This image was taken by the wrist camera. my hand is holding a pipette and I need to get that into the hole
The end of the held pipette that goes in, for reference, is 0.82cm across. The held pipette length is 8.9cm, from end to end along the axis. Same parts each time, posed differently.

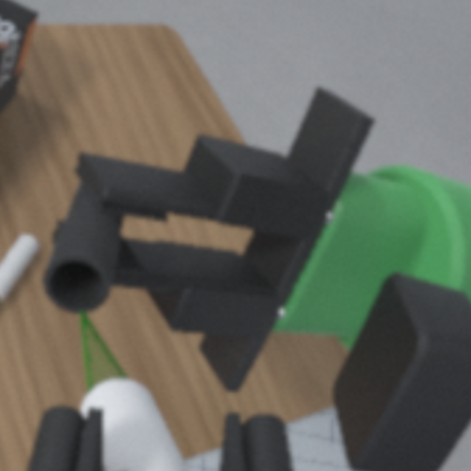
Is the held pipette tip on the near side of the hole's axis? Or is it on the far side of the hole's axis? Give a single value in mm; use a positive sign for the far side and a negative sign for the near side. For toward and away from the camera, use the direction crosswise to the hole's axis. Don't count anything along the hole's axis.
+5
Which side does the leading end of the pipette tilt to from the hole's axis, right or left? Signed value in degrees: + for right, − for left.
-9
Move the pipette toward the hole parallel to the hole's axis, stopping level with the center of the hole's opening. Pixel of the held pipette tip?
[84, 306]

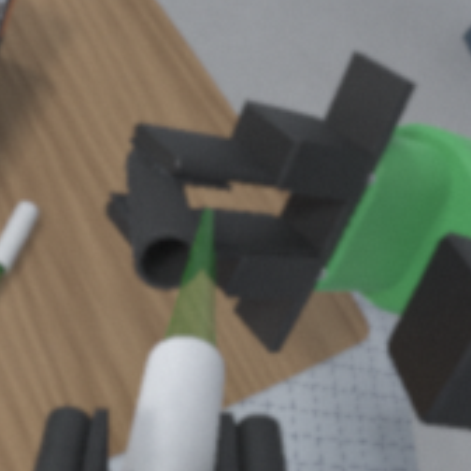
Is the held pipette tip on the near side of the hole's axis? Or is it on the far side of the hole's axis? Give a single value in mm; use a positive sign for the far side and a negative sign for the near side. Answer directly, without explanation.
-10
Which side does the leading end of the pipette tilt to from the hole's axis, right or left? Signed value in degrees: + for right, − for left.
+11
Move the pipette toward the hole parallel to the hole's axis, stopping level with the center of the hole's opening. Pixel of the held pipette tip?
[208, 210]

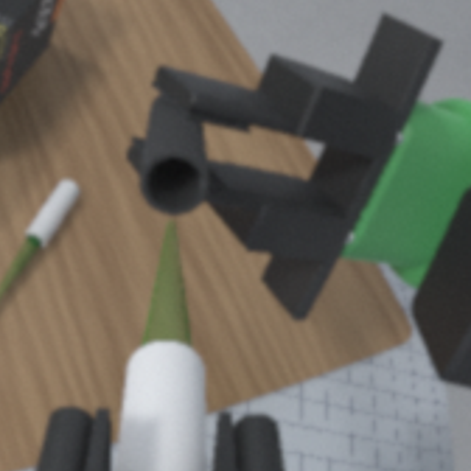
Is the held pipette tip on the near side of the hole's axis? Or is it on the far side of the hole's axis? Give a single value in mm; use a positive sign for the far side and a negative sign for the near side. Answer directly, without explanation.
+6
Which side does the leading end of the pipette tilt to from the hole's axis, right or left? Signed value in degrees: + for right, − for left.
0
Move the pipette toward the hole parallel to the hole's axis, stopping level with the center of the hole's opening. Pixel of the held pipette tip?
[171, 212]

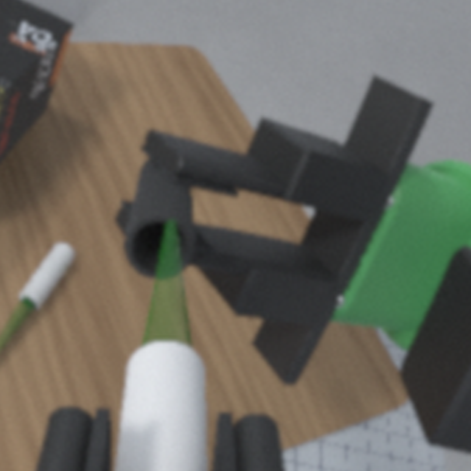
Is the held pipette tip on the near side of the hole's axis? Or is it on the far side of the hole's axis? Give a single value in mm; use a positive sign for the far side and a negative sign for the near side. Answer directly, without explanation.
-6
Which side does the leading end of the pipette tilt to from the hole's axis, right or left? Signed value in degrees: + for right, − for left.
-1
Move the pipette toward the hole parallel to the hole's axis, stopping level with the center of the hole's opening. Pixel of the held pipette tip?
[171, 222]

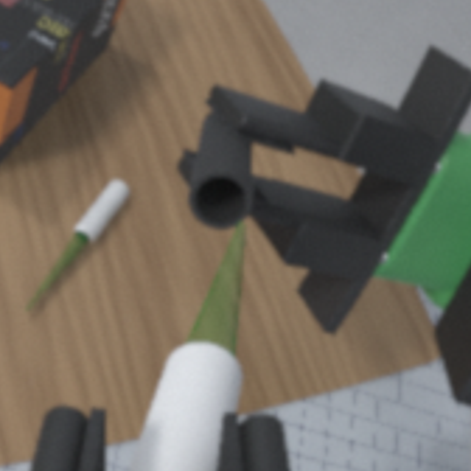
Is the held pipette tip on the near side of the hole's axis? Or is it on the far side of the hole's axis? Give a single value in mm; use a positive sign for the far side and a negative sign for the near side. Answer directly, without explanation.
-1
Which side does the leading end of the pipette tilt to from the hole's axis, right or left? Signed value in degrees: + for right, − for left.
+5
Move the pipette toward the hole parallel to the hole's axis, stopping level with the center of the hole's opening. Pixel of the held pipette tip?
[242, 196]

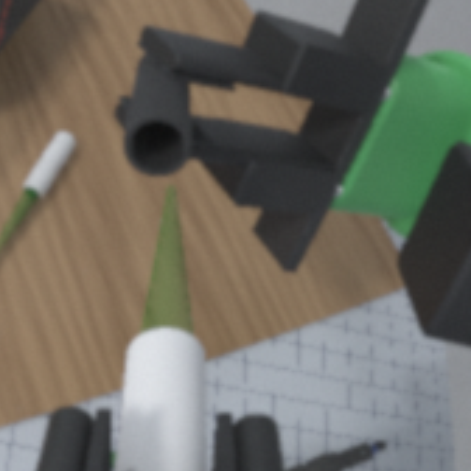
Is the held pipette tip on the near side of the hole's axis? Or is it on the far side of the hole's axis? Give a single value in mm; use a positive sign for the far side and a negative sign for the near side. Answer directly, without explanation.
+4
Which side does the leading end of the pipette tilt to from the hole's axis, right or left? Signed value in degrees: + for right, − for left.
0
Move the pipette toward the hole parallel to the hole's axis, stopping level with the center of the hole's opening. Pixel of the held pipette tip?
[172, 163]

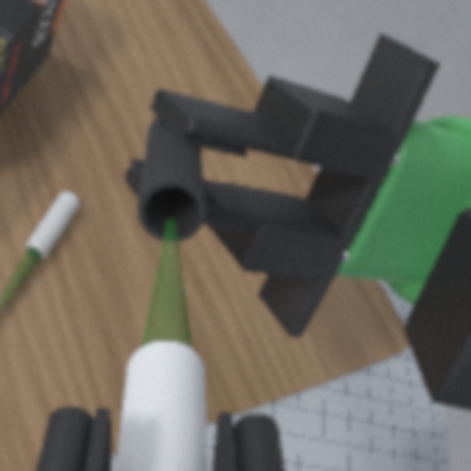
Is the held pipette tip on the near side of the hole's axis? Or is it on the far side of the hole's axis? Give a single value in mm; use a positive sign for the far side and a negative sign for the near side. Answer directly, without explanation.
0
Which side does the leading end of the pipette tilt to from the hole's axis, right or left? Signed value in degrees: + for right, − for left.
0
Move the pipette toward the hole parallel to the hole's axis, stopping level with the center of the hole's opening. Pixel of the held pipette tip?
[171, 212]

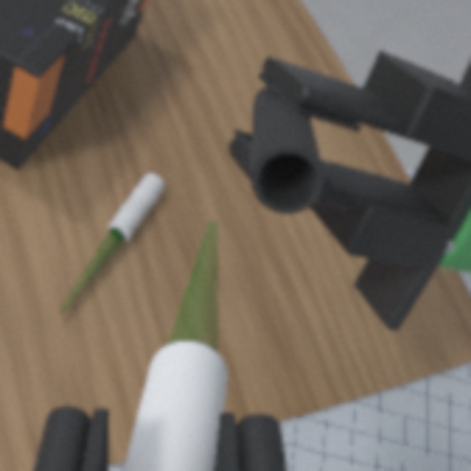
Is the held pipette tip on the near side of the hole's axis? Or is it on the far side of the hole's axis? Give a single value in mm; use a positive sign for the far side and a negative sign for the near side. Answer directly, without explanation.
+10
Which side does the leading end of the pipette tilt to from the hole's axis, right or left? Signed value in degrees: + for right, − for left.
0
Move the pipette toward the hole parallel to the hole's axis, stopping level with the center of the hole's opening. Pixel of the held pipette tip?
[213, 223]
